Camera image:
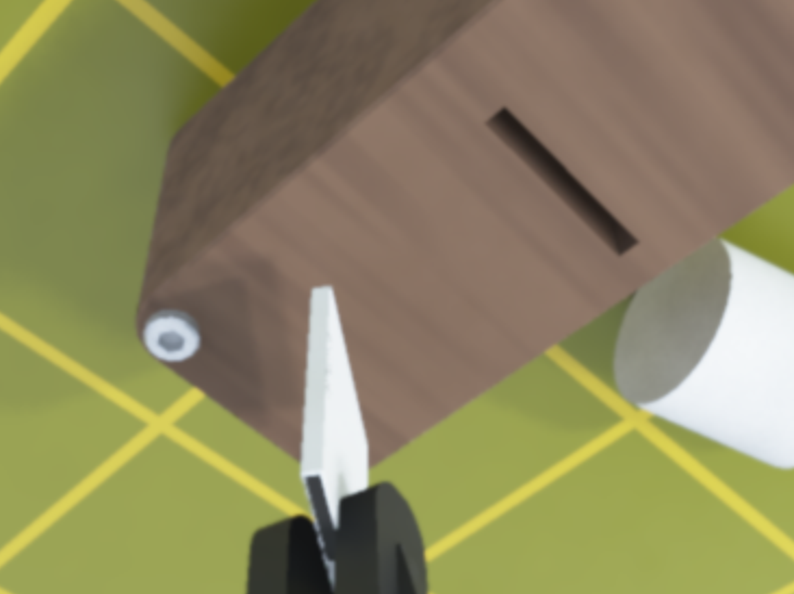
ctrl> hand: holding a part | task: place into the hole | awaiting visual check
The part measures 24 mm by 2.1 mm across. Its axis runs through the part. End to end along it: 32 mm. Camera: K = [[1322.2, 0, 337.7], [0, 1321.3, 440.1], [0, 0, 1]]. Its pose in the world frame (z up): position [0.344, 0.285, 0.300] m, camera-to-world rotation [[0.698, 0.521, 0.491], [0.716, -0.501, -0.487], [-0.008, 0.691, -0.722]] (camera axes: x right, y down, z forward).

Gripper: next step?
Tilt the part's rear end 3.6° away from the viewer, pivoting on its leading end. Roll it 33.7° anticlockwise, as seen from its rear end. Shift the part 27.8 mm to the right and 17.3 mm toward the viewer. Then push it straight in.

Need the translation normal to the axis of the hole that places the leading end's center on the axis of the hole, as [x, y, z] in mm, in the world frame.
[2.8, 32.6, 0.0]

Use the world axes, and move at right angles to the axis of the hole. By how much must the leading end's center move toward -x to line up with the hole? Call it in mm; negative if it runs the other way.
-2.8

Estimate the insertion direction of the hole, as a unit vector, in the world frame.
[0.00, 0.00, -1.00]

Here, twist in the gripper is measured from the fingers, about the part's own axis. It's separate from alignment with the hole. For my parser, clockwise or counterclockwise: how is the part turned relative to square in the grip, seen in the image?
clockwise

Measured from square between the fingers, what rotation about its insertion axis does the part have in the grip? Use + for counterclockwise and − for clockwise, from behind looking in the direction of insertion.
-19.3°
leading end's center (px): [340, 369]
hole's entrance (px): [564, 184]
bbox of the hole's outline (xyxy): [483, 106, 639, 256]
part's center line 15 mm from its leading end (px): [338, 451]
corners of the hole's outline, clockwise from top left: [483, 122], [505, 106], [639, 242], [619, 256]
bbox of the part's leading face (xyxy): [312, 285, 366, 445]
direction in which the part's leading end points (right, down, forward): [0.02, -0.65, 0.76]
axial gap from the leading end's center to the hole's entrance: 8.2 mm
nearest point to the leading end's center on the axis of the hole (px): [573, 226]
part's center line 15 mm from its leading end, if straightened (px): [339, 457]
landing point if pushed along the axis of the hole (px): [341, 326]
